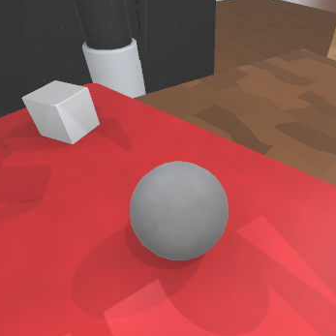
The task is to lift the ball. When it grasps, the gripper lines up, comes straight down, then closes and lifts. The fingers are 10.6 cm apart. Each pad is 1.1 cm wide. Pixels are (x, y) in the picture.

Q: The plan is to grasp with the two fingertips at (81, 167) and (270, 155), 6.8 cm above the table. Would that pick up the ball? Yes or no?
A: No
